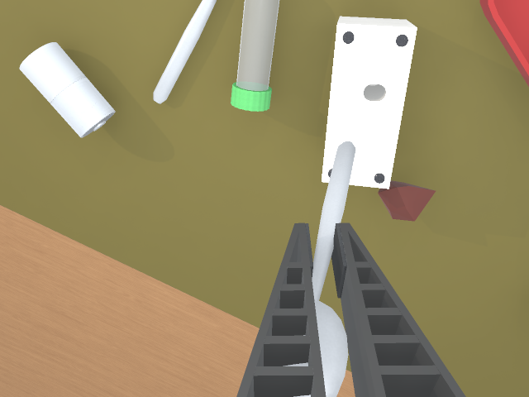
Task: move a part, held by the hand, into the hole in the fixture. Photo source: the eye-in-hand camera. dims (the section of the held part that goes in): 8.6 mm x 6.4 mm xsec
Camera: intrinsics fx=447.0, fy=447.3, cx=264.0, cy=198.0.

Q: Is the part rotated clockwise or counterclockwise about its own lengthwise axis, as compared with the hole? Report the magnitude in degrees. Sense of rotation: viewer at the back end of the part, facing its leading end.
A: Counterclockwise, 14°
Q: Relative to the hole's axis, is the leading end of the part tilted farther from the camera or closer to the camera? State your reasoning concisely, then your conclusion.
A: If it were straight, the part would be seen about 19° from end-on
It's seen about 34° from end-on
Its back end leans 34 - 19 = 15° farther from the camera, so its leading end points closer to the camera
Answer: Closer
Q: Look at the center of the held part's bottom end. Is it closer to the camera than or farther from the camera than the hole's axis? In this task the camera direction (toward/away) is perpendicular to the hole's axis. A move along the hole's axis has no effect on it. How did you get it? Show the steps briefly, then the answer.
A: Leading end at (347, 144), hole at (374, 92)
Gap along the axis ≈ 5.3 mm
Pushed straight in, it lands at (347, 141)
Its miss has a component of 45.8 px farther from the camera
Scale that way ≈ 2.07 px/mm
Offset = 45.8 / 2.07 = 22.1 mm
Answer: Farther
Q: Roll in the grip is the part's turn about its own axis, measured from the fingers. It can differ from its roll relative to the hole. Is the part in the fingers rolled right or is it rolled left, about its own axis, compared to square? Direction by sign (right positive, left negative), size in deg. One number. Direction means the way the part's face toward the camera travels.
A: -15
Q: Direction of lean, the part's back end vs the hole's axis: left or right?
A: Left
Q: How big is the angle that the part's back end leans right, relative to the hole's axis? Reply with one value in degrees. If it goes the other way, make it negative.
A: -7
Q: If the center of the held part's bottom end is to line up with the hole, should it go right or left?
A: Right
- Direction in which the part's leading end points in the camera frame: [0.26, -0.64, 0.72]
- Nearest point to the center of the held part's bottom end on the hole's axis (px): (375, 95)
